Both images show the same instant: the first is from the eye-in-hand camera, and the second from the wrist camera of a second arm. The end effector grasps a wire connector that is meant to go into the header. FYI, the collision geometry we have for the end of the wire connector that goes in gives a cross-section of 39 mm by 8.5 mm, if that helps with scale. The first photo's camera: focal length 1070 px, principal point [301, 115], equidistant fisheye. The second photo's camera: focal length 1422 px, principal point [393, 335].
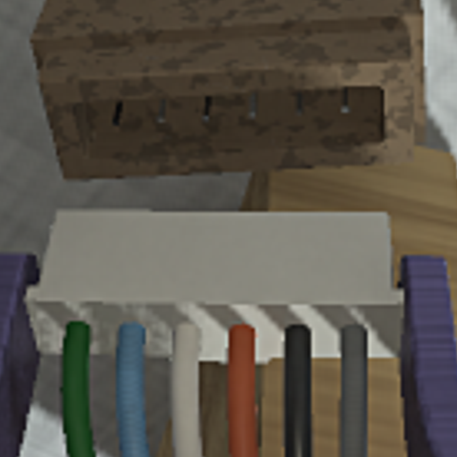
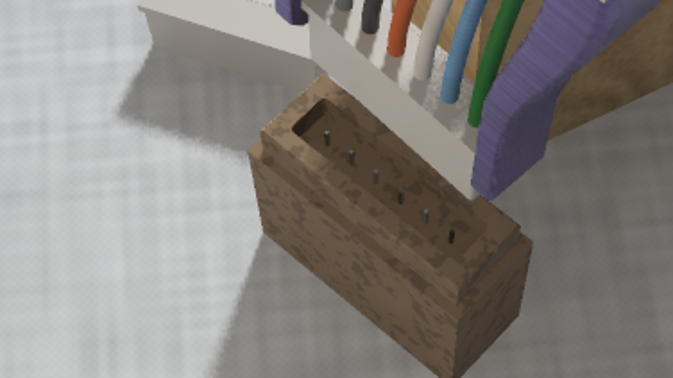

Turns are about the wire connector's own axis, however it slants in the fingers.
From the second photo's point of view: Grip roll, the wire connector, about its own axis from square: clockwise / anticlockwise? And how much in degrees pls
0 degrees
